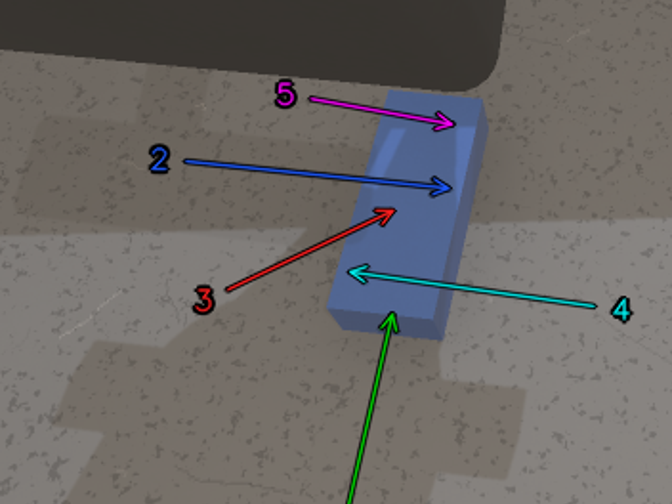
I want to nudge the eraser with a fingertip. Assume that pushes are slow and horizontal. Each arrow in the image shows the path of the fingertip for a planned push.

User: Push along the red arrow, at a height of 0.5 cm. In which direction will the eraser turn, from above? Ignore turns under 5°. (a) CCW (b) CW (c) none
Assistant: c
